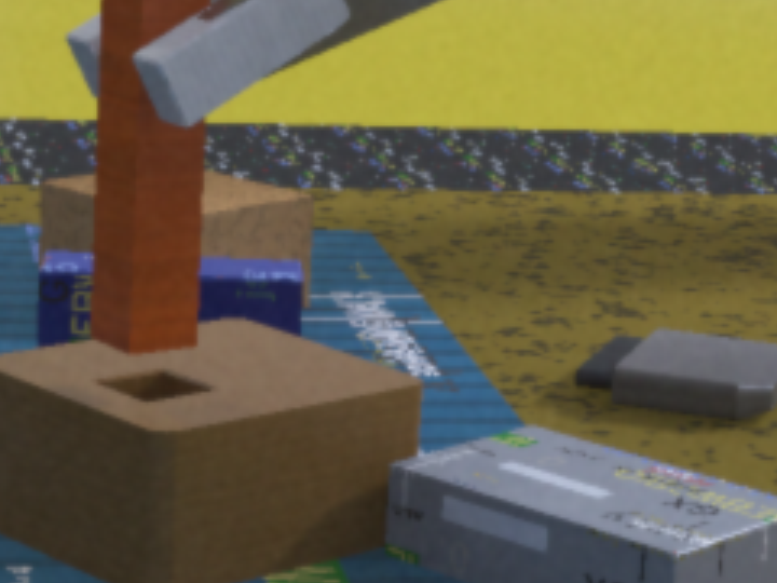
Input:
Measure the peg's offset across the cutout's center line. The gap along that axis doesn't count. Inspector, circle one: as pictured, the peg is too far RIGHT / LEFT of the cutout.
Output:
Left

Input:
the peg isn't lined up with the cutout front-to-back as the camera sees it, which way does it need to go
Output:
back, away from the camera

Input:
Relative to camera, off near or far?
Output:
Near
